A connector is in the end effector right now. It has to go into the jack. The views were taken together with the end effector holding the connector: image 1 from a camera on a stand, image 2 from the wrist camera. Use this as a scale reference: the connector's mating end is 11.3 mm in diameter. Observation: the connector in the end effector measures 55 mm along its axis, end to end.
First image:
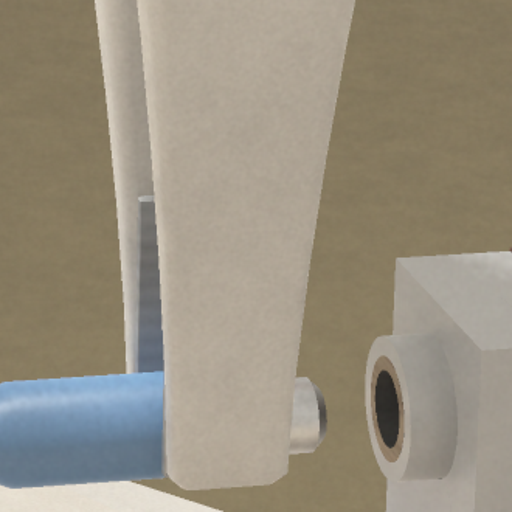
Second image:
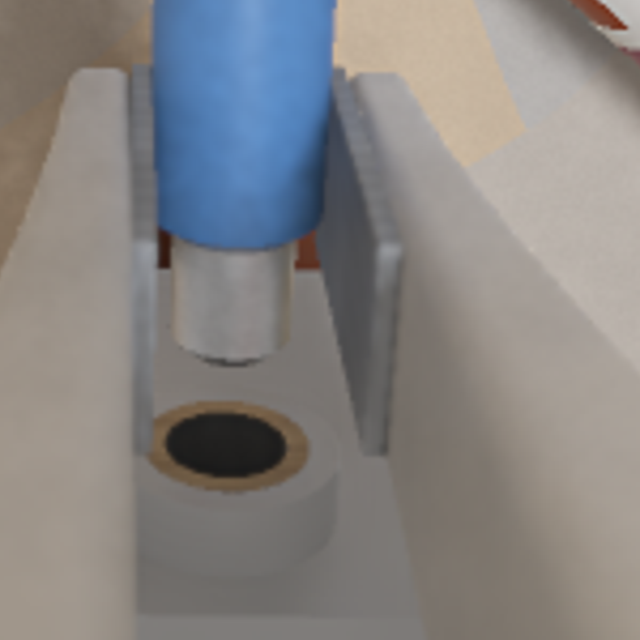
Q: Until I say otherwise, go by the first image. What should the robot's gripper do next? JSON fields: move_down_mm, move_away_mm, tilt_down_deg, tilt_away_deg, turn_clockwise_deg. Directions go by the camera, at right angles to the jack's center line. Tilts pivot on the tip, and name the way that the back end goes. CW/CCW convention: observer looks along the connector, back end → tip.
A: {"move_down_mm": 0.0, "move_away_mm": 0.0, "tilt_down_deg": 0, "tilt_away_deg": 0, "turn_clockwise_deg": 0}
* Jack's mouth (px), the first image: (387, 408)
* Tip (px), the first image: (319, 413)
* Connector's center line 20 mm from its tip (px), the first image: (190, 422)
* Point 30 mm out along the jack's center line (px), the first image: (194, 422)
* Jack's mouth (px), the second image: (225, 444)
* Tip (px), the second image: (229, 345)
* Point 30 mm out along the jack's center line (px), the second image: (238, 155)
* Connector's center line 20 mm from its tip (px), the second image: (238, 148)
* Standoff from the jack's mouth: 10.7 mm
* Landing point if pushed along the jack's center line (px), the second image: (225, 444)
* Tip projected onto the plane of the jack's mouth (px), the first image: (387, 409)
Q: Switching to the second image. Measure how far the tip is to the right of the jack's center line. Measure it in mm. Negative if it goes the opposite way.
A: 0.0
